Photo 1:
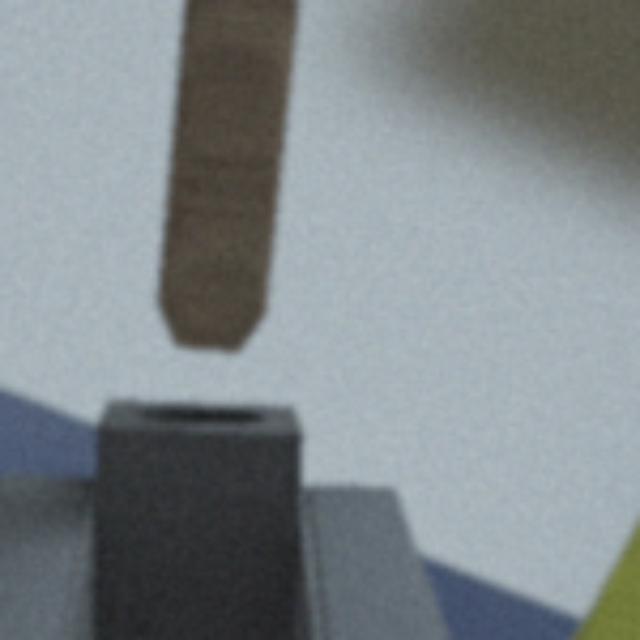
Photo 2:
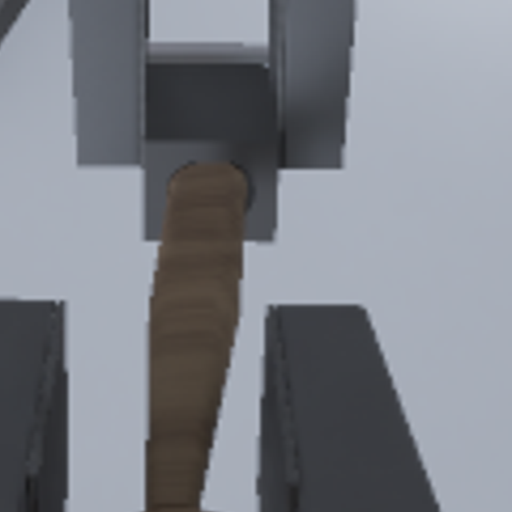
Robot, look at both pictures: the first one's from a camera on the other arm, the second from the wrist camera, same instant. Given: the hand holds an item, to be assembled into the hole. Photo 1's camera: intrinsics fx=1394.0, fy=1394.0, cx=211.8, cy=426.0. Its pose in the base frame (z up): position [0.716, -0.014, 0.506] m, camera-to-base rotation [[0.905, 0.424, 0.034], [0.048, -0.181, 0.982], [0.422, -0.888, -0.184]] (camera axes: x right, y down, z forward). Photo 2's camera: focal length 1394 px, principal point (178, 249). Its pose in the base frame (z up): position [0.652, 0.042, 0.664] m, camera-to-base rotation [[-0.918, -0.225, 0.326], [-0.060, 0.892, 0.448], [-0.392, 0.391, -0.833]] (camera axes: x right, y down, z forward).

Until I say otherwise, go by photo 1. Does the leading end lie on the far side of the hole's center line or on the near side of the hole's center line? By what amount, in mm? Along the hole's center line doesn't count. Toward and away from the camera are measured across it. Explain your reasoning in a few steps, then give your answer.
Photo 1: leading end at (207, 349), hole at (200, 415)
Photo 2: leading end at (209, 176), hole at (210, 192)
Let g be the gap along the axis, d the offset away from photo 1's camera, and s the offset to the right in photo 1
s ≈ 0.5 mm
In photo 1 it looks 6.6 mm out along the axis: 0.98 g + 0.18 d = 6.6
In photo 2 it looks -2.3 mm out along the axis: 0.41 g + 0.91 d - 0.06 s = -2.3
Solving: g = 7.8 mm, d = -6.0 mm
Final answer: 6.0 mm to the near side

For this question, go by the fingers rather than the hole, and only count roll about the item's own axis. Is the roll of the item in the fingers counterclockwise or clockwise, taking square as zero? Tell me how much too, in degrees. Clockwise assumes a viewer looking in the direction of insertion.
9° counterclockwise

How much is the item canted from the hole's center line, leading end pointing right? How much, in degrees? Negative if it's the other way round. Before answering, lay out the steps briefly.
Leading end at (207, 349)
30 mm back along its center line: (238, 39)
If it were straight, that would be at (218, 38)
The difference has a component of 20.0 px right
At about 10.44 px/mm, that's 20.0 / 10.44 = 1.9 mm
Its rear end leans asin(1.9 / 30) = 4° that way, so its leading end points left
Final answer: -4

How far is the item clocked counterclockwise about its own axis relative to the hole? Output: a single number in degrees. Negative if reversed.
9

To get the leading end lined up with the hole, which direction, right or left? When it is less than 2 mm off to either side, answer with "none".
none

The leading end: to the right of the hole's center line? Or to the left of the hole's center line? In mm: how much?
0.5 mm right
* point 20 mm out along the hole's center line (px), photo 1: (207, 223)
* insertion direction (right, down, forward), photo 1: [-0.03, 0.98, 0.18]
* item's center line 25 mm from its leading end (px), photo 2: (200, 252)
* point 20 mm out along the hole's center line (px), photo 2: (213, 250)
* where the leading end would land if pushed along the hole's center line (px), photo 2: (208, 156)
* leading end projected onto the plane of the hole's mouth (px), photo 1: (205, 426)
